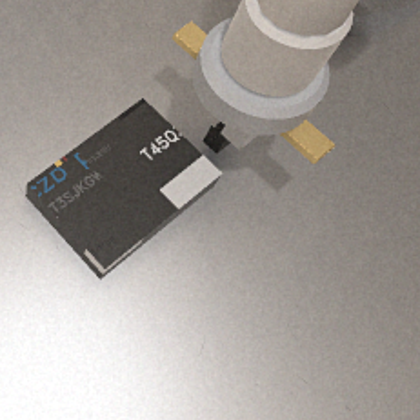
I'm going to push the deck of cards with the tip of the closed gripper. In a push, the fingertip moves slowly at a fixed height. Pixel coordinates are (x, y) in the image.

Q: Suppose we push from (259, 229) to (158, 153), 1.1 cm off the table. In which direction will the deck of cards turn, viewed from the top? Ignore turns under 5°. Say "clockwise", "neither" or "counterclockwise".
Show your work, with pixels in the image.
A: In the image, it goes mostly left.
The center of mass is at (122, 185).
The push's line passes above the center of mass.
Pushing left, above the center of mass, turns it counterclockwise.
Answer: counterclockwise
